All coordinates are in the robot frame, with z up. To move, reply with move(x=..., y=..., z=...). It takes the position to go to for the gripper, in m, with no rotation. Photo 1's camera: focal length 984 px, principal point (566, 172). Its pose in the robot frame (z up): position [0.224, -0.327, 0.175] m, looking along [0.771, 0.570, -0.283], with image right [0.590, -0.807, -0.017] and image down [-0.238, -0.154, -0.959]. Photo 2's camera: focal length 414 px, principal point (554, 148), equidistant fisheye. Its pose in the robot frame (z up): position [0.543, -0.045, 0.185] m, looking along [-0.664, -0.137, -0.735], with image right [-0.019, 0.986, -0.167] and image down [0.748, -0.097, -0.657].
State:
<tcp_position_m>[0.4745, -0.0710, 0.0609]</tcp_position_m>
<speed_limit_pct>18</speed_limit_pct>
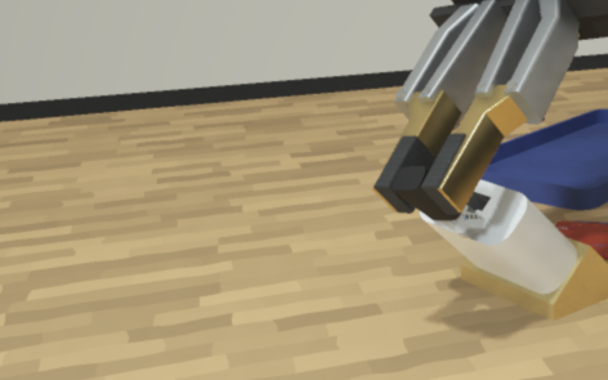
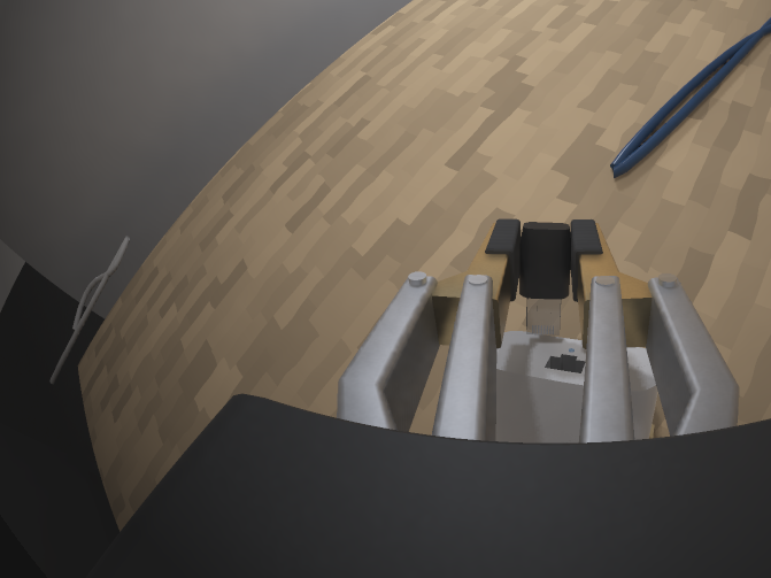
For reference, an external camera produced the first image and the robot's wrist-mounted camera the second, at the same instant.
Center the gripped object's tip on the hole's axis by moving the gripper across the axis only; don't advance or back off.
move(x=0.4855, y=-0.0616, z=0.0693)
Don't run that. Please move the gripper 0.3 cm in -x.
move(x=0.4715, y=-0.0710, z=0.0609)
